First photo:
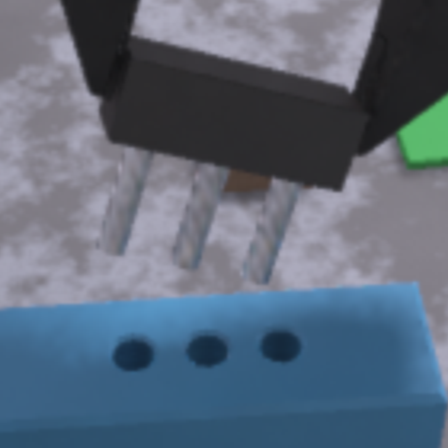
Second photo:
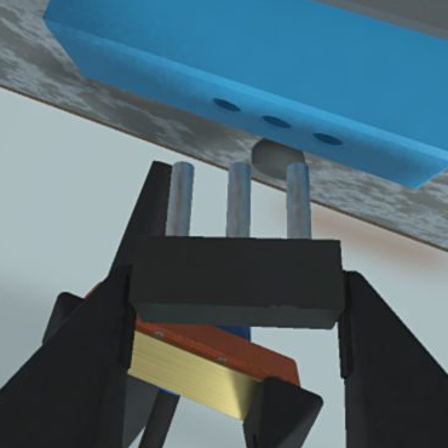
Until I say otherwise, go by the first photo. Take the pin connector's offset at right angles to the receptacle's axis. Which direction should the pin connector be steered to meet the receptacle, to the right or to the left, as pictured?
It should be steered to the right.

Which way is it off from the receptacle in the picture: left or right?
Left

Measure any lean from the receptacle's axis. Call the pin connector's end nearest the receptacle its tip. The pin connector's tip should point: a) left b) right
b

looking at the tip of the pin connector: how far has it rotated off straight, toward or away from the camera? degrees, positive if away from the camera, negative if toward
-22°

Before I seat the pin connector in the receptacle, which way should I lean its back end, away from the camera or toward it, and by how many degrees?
Toward the camera, by 22 degrees.

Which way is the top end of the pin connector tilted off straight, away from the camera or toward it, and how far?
Away from the camera, 22 degrees

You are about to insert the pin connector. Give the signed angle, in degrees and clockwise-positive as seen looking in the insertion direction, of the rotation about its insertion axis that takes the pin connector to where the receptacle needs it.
+2°

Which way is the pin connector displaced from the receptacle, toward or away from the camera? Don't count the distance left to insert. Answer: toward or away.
away
